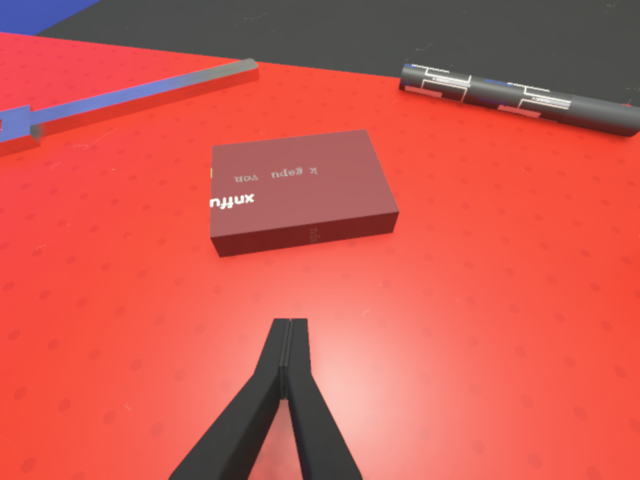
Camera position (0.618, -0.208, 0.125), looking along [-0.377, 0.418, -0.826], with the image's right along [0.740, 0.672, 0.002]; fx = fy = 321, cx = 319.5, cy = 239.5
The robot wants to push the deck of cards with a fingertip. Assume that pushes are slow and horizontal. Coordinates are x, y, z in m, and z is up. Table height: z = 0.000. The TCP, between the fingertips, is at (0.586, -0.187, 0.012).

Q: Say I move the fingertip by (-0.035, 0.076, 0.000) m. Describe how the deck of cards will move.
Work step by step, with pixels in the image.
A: The push goes from (291, 333) to (350, 173).
In the image, it goes mostly up.
The center of mass is at (299, 187). Projected to the push's height, it's at (298, 182).
The push's line passes right of the center of mass.
Pushing up, right of the center of mass, turns it counterclockwise.
Answer: It slides, and turns counterclockwise by about 35° (seen from above).

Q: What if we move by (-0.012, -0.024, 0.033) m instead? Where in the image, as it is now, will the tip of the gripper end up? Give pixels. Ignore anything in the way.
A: (179, 329)

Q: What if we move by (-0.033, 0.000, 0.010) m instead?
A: (225, 265)

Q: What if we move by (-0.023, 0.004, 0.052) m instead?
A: (223, 197)

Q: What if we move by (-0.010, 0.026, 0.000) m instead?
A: (318, 268)

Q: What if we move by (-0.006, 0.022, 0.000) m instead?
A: (318, 281)
